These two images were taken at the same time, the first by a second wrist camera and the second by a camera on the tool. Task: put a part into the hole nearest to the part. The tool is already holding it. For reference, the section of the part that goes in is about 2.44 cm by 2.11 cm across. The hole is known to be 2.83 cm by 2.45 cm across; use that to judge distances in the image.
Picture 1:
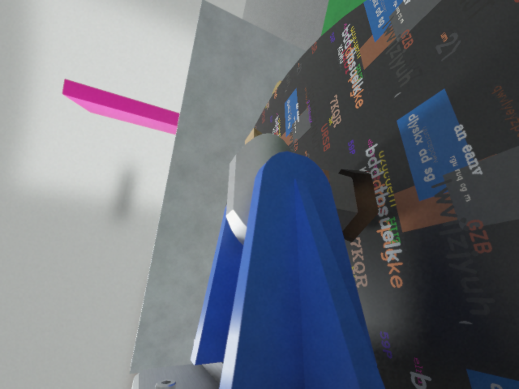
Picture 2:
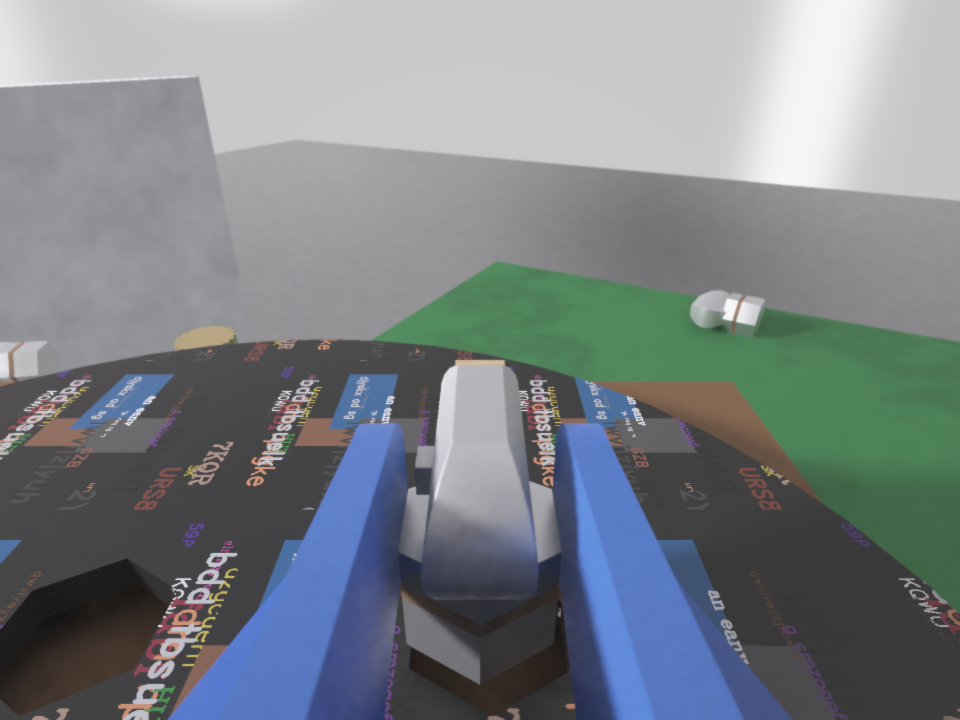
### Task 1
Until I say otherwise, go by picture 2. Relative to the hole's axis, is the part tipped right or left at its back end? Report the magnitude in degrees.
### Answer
0°
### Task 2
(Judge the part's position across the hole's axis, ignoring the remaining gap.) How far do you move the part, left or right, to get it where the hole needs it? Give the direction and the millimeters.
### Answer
1.7 mm right
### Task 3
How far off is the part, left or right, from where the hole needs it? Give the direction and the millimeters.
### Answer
1.7 mm left
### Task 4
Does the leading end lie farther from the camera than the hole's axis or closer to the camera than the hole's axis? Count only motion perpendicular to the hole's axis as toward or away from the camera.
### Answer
closer
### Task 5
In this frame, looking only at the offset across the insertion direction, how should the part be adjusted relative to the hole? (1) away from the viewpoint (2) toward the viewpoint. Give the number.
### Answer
1
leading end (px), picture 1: (333, 205)
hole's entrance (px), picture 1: (346, 203)
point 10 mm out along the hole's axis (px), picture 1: (324, 198)
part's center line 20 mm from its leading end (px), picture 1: (285, 195)
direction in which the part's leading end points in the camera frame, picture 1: [0.91, 0.18, 0.39]
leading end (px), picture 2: (479, 612)
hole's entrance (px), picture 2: (490, 626)
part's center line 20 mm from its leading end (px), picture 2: (479, 513)
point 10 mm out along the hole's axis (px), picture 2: (491, 582)
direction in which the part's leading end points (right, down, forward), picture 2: [0.00, 0.88, 0.47]
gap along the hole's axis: 4.4 mm
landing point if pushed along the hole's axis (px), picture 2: (479, 631)
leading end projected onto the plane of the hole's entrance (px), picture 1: (342, 207)
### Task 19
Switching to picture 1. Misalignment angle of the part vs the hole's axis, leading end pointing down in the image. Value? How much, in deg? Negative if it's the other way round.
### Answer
0
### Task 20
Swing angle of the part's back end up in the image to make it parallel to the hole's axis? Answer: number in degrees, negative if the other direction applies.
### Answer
0
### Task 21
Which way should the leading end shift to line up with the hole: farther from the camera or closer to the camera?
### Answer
closer
